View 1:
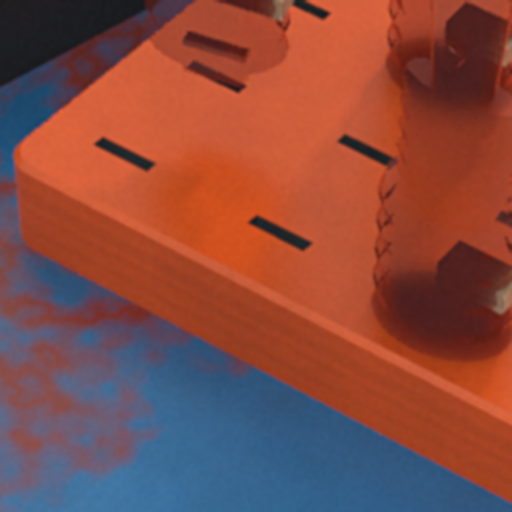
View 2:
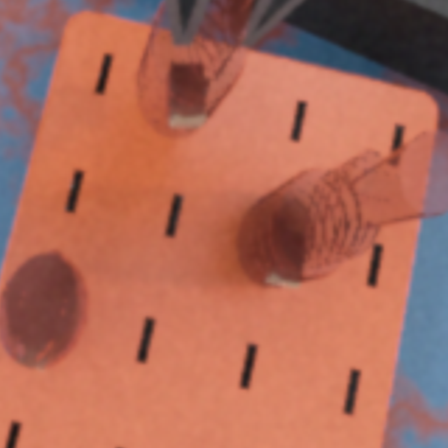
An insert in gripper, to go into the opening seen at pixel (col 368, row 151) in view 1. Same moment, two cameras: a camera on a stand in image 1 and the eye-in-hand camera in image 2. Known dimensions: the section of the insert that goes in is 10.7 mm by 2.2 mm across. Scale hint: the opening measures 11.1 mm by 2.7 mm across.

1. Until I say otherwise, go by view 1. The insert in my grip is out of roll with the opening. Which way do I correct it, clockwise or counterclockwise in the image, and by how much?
Clockwise, by 14°.

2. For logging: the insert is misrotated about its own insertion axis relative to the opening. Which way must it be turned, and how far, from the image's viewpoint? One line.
clockwise 14 degrees

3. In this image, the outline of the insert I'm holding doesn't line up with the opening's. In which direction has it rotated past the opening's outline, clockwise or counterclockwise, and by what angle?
Counterclockwise, 14°.

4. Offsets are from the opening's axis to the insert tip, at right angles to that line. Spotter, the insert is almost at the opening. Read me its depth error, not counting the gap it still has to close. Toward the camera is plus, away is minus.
-7.1 mm

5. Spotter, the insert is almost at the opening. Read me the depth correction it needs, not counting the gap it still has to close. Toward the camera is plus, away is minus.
+7.1 mm

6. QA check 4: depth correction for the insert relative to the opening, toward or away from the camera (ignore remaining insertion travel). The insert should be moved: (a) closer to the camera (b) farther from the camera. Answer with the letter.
a

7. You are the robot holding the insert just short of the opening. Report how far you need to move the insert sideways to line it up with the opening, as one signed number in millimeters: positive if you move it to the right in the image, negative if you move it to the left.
+25.4 mm

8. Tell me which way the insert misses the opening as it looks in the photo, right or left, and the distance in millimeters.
Left, 25.4 millimeters

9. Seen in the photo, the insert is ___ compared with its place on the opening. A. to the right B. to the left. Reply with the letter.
B
